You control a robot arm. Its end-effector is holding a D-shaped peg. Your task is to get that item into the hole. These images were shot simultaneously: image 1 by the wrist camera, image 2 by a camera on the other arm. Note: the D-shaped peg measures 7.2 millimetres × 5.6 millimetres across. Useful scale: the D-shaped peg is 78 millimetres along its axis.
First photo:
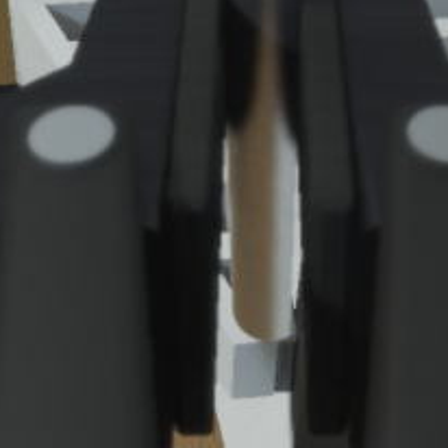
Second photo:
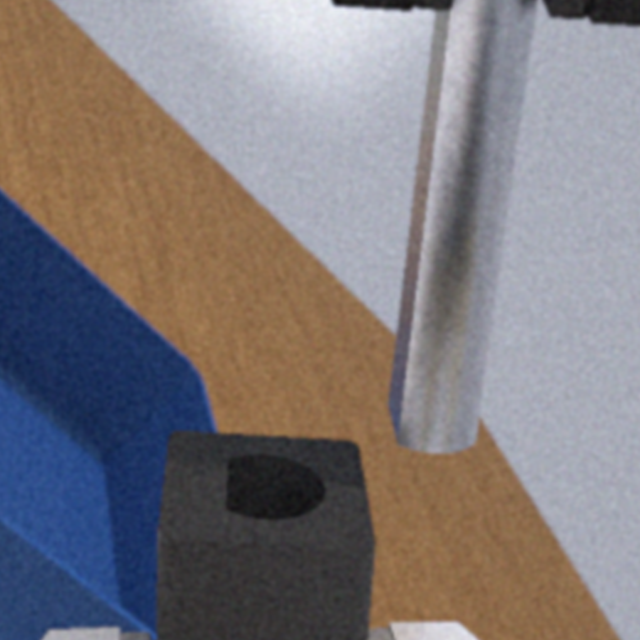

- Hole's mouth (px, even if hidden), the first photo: (372, 288)
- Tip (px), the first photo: (268, 304)
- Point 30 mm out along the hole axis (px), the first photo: (407, 110)
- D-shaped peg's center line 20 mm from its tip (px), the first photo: (269, 193)
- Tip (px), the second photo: (422, 426)
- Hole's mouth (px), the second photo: (264, 485)
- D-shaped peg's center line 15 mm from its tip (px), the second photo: (449, 220)
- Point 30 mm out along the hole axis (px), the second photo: (285, 48)
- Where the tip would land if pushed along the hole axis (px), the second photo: (419, 467)
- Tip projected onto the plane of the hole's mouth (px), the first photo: (267, 320)
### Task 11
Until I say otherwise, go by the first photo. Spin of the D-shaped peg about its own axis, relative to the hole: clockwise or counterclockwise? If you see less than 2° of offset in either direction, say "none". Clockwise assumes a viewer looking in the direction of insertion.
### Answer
none
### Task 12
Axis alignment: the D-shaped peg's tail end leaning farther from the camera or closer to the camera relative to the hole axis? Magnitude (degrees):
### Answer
1° closer
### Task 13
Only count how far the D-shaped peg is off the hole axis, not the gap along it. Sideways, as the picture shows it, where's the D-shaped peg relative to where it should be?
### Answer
Too far left
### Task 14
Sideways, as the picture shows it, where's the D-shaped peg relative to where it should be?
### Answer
Too far left
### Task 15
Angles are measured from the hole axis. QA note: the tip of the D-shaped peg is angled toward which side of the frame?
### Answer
Right
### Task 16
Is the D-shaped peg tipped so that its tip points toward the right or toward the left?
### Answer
Its tip points toward the right.
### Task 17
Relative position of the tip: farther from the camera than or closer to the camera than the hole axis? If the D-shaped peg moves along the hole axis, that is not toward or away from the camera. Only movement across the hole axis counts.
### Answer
Closer
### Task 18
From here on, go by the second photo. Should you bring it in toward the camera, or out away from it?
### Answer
In toward the camera
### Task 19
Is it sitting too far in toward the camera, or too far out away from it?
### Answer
Too far out away from it
